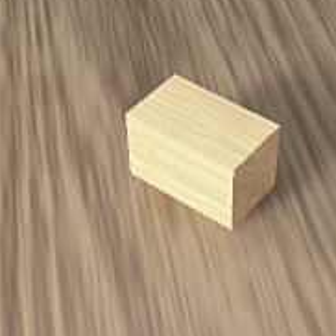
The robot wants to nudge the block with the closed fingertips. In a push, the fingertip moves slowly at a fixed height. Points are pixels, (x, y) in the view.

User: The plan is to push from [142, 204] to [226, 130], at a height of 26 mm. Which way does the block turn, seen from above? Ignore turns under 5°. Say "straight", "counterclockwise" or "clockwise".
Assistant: counterclockwise
